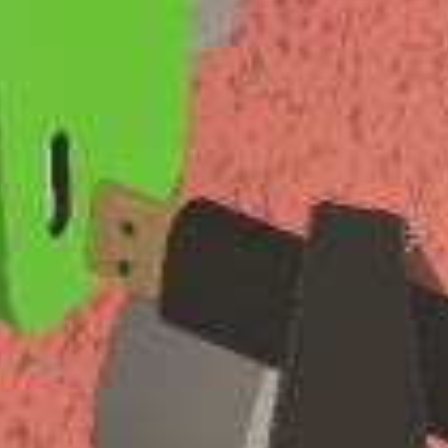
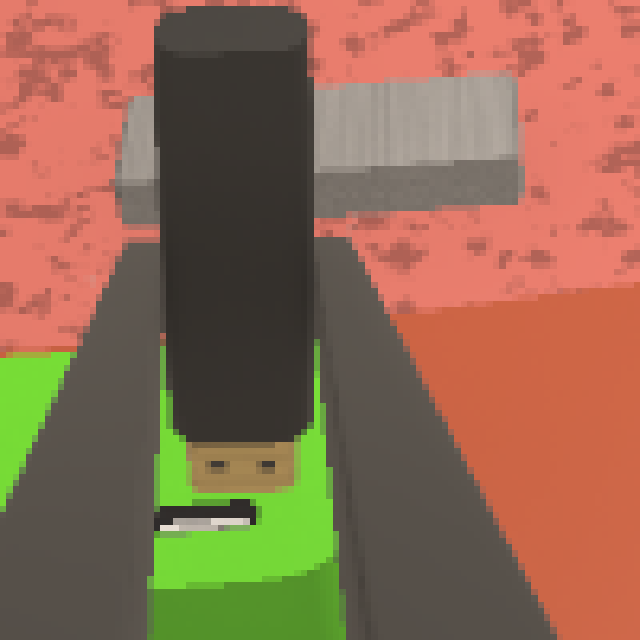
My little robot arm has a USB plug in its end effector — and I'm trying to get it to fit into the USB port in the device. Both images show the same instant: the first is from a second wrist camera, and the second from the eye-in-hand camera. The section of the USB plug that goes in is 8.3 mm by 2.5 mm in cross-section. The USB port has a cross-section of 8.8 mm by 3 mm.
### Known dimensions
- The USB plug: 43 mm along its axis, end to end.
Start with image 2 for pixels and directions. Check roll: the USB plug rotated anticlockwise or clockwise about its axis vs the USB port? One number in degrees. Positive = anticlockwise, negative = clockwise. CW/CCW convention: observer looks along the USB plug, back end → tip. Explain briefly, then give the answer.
Across its tip, its midline runs from [188, 483] to [297, 480]
Matched to the USB port, that would run from [188, 483] to [297, 480]
So it's rolled about 0°
=> 0

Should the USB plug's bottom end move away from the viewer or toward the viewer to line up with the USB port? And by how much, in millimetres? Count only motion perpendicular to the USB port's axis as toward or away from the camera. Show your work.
Image 2: tip at [243, 482], USB port at [203, 517]
Image 1: tip at [94, 224], USB port at [58, 185]
Let g be the gap along the axis, d the offset away from image 2's camera, and s the offset to the right in image 2
s ≈ 3.5 mm
In image 2 it looks 2.1 mm out along the axis: 0.68 g + 0.74 d - 0.01 s = 2.1
In image 1 it looks 2.0 mm across the axis (down is positive): -0.69 d + 0.73 s = 2.0
Solving: g = 2.3 mm, d = 0.8 mm
=> 0.8 mm toward

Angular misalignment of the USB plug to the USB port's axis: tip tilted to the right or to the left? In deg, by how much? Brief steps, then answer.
Tip at [243, 482]
30 mm back along its center line: [235, 187]
If it were straight, that would be at [191, 188]
The difference has a component of 43.7 px to the right
At about 14.7 px/mm, that's 43.7 / 14.7 = 3.0 mm
Its back end leans asin(3.0 / 30) = 6° that way, so its tip points to the left
=> 6° left

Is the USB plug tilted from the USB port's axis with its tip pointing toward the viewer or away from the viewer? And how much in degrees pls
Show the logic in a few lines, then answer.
If it were straight, the USB plug would be seen about 43° from end-on
It's seen about 43° from end-on
Its back end leans 43 - 43 = 0°
=> 0°
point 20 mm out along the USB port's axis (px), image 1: [308, 262]
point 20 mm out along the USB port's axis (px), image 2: [166, 333]
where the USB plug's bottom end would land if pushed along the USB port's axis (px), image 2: [246, 501]
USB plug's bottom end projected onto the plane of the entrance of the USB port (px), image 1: [68, 215]

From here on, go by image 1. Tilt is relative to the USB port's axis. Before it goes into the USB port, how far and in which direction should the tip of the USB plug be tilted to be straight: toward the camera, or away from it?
3° away from the camera

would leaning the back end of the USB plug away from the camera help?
no
